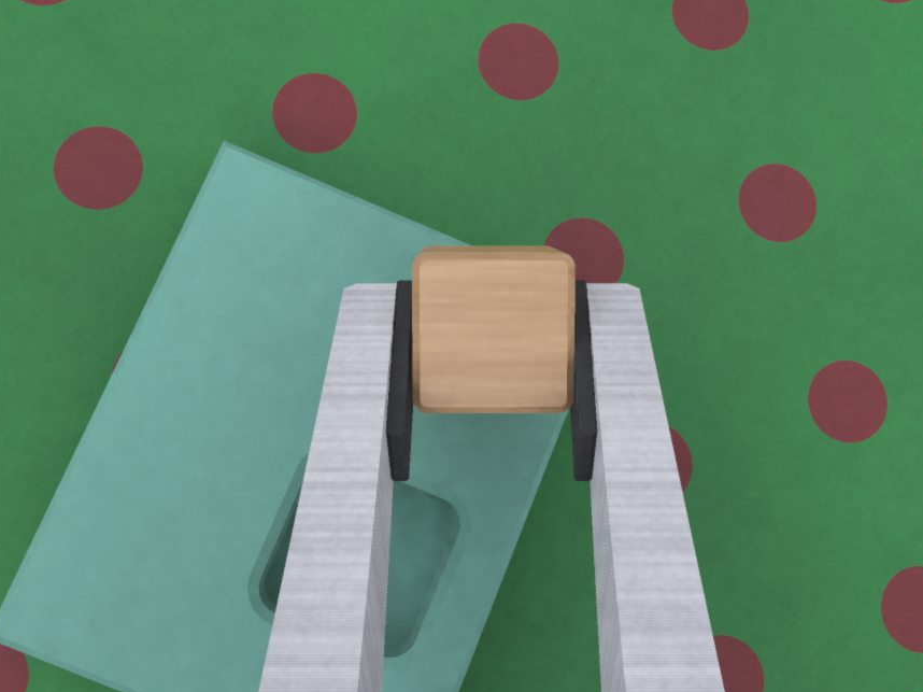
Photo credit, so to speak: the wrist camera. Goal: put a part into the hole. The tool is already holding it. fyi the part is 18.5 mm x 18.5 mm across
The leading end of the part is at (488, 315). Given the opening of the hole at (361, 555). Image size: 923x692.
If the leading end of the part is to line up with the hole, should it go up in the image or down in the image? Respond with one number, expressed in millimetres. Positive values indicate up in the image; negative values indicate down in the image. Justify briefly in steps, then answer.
Leading end at (488, 315), hole at (361, 555)
Gap along the axis ≈ 9.6 mm
Pushed straight in, it lands at (480, 327)
Its miss has a component of 228.6 px up in the image
Scale that way ≈ 7.25 px/mm
Offset = 228.6 / 7.25 = 31.5 mm
Final answer: -31.5

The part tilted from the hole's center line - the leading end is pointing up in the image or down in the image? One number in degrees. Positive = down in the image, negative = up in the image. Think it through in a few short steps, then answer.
Leading end at (488, 315)
20 mm back along its center line: (492, 331)
If it were straight, that would be at (508, 283)
The difference has a component of 46.6 px down in the image
At about 8.44 px/mm, that's 46.6 / 8.44 = 5.5 mm
Its rear end leans asin(5.5 / 20) = 16° that way, so its leading end points up in the image
Final answer: -16

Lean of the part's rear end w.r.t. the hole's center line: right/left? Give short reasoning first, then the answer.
Leading end at (488, 315)
20 mm back along its center line: (492, 331)
If it were straight, that would be at (508, 283)
The difference has a component of 14.8 px left
At about 8.53 px/mm, that's 14.8 / 8.53 = 1.7 mm
Its rear end leans asin(1.7 / 20) = 5° that way, so its leading end points right
Final answer: left

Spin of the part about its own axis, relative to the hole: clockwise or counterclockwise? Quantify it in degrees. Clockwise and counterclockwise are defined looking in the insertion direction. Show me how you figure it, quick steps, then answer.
Across its leading end, its midline runs from (425, 315) to (551, 315)
Matched to the hole, that would run from (430, 290) to (546, 339)
So it's rolled about 23° counterclockwise
Final answer: 23° counterclockwise

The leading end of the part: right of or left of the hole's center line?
right

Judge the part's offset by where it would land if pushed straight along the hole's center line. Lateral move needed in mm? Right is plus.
-16.2 mm
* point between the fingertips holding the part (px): (491, 305)
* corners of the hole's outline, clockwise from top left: (317, 446), (469, 509), (406, 667), (248, 603)
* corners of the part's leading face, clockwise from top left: (425, 252), (551, 252), (550, 377), (425, 377)
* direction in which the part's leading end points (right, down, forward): [-0.03, -0.11, 0.99]
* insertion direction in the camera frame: [-0.12, 0.17, 0.98]
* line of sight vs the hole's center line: 1°
